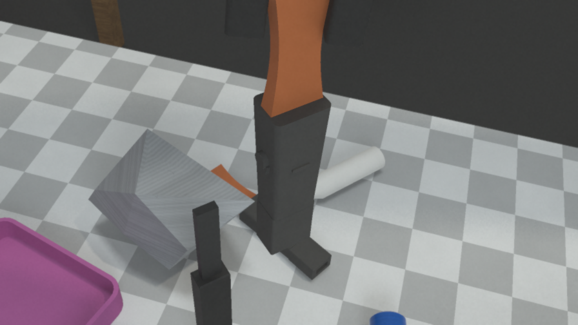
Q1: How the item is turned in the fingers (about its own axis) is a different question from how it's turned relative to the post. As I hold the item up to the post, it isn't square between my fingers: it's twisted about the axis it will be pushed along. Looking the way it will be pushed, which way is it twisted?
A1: Counterclockwise
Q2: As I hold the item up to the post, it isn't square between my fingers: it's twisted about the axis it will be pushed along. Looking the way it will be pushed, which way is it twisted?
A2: Counterclockwise
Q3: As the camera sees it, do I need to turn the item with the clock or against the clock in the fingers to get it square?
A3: with
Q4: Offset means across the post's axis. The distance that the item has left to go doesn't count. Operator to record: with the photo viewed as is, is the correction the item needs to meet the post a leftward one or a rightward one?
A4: Leftward
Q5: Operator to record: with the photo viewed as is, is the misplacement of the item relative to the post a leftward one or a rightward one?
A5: Rightward
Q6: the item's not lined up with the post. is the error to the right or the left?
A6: to the right
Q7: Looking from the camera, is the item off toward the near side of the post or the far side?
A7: Near side
